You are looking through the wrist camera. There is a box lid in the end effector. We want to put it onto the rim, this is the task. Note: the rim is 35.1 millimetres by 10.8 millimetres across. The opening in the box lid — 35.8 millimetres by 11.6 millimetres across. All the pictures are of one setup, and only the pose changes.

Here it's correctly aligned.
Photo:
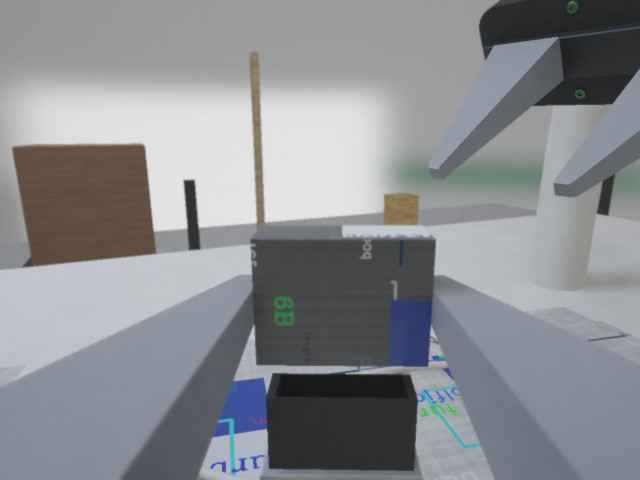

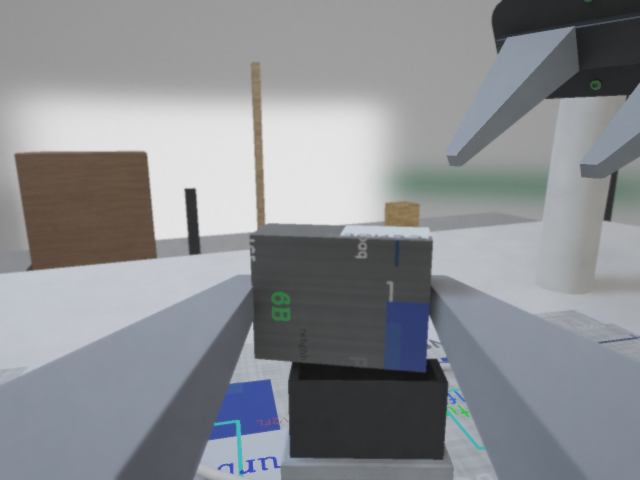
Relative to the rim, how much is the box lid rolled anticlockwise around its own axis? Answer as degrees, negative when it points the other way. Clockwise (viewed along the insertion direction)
-8

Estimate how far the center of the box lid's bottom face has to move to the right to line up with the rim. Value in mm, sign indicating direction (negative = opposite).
5.9

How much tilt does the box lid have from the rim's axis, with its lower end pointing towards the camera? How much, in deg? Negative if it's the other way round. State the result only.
0

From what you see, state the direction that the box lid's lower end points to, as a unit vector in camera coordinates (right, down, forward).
[0.00, 0.97, 0.23]

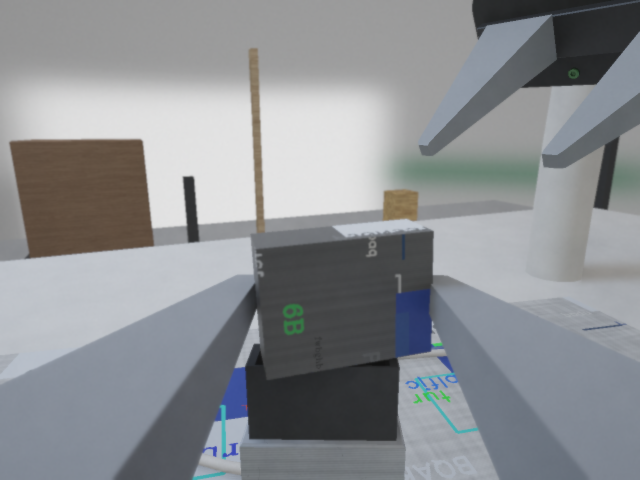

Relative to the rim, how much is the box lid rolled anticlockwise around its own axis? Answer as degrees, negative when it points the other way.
15

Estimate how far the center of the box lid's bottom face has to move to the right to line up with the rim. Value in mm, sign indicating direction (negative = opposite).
-5.0

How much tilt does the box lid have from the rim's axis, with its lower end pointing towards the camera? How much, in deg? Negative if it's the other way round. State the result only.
0

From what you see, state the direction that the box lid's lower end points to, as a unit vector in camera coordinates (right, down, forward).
[0.04, 0.97, 0.25]

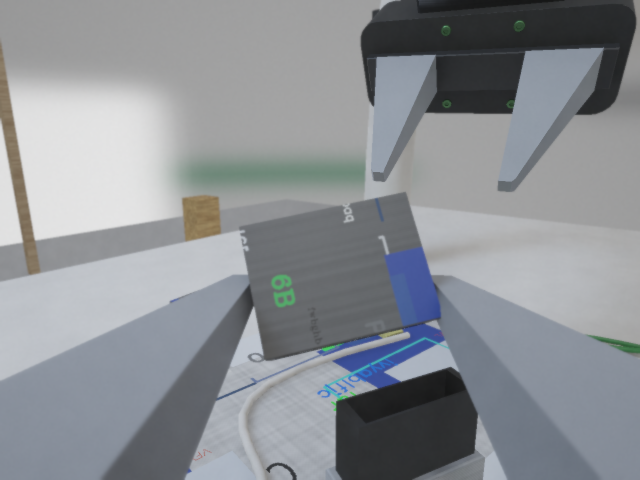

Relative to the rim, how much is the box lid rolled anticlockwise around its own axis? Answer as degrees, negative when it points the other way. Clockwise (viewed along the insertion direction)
-20

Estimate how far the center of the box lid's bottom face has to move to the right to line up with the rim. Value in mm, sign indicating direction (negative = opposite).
13.5

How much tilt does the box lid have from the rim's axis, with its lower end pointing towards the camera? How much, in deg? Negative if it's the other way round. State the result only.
27

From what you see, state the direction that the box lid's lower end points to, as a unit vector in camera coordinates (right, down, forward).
[0.23, 0.94, -0.25]

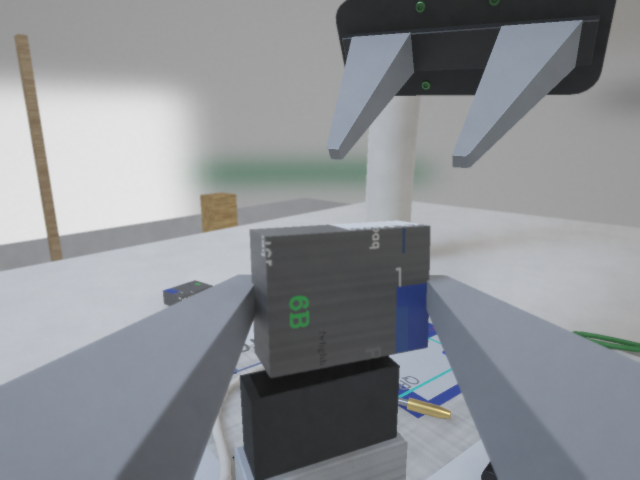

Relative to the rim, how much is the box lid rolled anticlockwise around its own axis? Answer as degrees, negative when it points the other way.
-1

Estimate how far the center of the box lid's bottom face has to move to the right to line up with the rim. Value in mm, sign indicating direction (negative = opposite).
-4.8

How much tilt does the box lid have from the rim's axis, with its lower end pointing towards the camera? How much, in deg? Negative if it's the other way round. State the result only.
6

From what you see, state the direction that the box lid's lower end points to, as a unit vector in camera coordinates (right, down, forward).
[0.01, 0.99, 0.15]

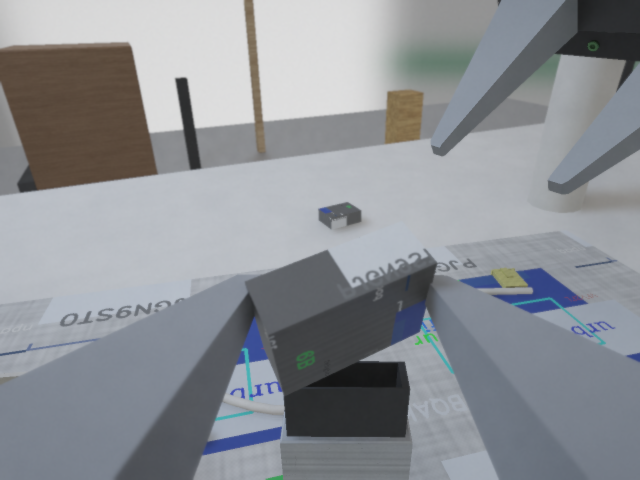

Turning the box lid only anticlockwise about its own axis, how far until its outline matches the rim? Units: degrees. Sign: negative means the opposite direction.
-26

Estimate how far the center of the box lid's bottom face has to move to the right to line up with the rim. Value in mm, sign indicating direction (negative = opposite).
1.0

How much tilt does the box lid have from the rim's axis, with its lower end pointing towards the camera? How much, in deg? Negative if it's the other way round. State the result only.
-21

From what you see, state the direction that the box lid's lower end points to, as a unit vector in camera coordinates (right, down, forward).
[0.03, 0.66, 0.75]

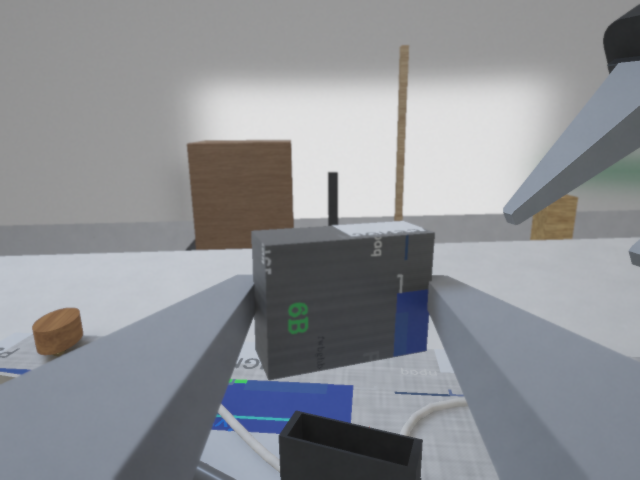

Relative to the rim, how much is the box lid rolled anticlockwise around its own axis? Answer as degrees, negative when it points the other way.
40

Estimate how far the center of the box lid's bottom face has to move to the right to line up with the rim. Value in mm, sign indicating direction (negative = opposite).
2.3

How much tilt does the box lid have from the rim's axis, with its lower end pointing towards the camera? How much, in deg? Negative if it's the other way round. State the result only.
1

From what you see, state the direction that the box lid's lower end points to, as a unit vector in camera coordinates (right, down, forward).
[-0.01, 0.97, 0.24]
